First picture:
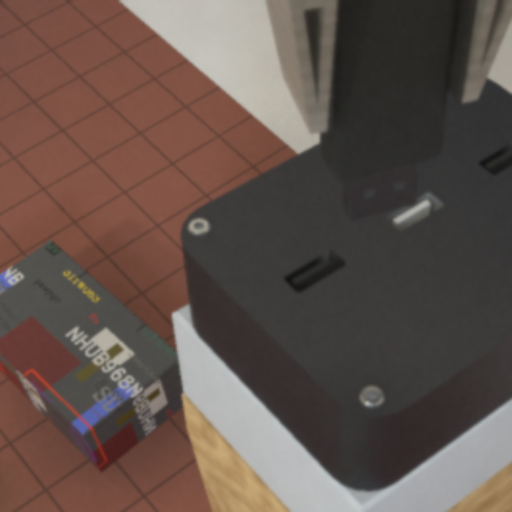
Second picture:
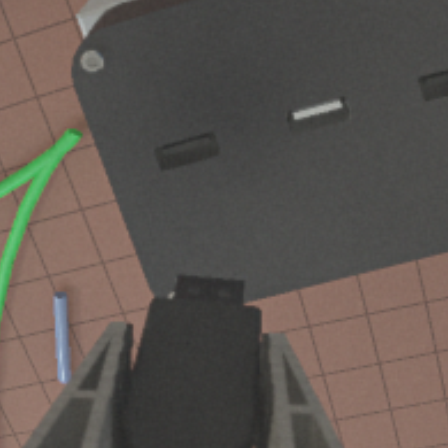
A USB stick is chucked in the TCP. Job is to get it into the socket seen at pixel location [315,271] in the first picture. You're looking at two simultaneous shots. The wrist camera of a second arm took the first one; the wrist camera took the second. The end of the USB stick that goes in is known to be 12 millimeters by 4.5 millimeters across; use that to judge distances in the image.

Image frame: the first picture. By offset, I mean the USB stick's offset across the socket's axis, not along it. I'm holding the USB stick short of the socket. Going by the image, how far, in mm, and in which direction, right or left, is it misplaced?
11.1 mm, right
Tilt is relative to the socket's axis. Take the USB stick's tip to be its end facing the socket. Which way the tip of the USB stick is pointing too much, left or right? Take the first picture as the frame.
It points too much to the right.
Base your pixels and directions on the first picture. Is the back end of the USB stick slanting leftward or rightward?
It slants leftward.
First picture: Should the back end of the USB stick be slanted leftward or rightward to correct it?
It should be slanted rightward.
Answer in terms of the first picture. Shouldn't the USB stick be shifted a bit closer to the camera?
No
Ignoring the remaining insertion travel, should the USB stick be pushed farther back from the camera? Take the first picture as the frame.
Yes.
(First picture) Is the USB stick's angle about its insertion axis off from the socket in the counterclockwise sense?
No.
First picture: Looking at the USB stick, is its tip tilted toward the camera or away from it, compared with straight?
away
